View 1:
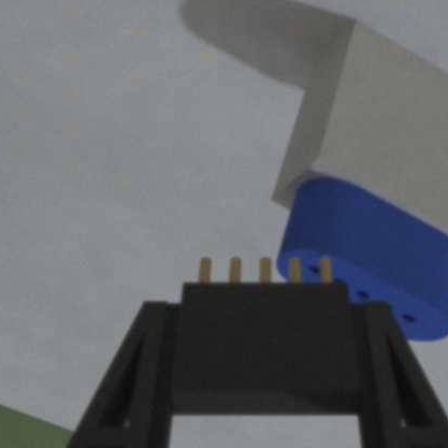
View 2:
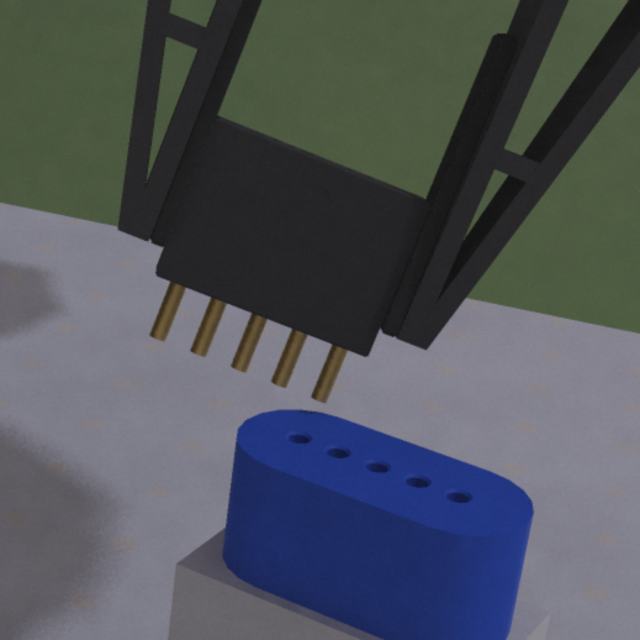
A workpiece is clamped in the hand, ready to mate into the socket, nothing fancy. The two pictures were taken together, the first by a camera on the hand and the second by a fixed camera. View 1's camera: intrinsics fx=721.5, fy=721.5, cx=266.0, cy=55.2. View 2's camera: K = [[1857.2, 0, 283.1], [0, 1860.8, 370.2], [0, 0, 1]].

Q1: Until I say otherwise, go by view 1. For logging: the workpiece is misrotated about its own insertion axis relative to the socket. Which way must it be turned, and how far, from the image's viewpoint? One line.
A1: clockwise 29.2 degrees
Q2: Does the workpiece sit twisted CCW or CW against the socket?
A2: It sits twisted 29.2° CCW.
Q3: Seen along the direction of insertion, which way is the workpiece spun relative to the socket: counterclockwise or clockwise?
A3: It's spun counterclockwise.
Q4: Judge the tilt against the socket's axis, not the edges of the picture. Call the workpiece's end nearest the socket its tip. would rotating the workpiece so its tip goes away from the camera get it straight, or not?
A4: no
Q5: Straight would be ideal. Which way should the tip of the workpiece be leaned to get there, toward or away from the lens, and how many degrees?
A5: Toward the lens, 16.2°
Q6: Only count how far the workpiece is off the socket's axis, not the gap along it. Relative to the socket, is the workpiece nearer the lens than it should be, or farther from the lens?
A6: Nearer
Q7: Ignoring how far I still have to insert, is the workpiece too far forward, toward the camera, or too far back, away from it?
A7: It's too far forward.
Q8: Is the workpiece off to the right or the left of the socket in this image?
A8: The left
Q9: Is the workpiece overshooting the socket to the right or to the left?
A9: left
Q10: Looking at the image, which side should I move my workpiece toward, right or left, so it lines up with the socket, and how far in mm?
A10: Right, 17.7 mm
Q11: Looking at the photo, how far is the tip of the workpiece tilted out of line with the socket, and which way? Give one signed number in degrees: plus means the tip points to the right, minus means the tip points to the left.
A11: -13.6°
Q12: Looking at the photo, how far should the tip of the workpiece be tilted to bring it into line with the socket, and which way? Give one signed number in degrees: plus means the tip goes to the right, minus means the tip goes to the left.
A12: 13.6°
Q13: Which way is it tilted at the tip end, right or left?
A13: left
